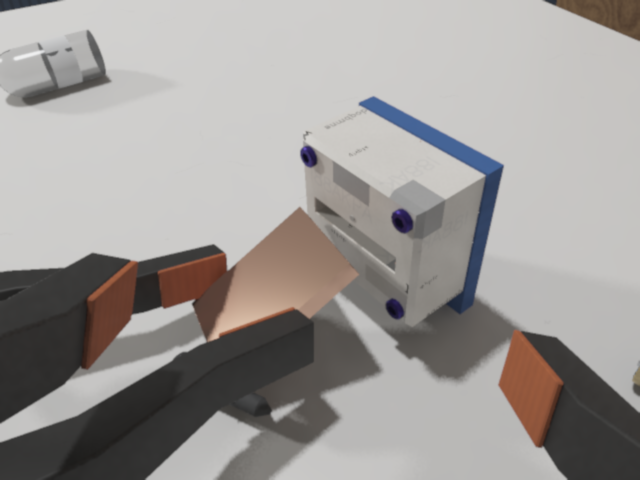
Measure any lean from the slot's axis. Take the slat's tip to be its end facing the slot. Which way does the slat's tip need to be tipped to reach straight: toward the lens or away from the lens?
Away from the lens, by 28°.
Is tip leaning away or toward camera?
toward
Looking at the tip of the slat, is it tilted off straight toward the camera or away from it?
Toward
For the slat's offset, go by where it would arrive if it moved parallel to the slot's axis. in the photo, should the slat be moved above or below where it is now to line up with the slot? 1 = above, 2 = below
2
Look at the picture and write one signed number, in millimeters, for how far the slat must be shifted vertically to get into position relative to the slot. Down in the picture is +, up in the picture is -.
+3 mm
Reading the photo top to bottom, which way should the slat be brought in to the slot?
Toward the bottom
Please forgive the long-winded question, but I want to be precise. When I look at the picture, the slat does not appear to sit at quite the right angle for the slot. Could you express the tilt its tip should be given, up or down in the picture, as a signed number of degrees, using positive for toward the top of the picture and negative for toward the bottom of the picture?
-12°
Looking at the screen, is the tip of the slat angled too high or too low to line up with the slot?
Too high
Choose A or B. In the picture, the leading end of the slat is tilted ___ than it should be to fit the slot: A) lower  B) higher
B
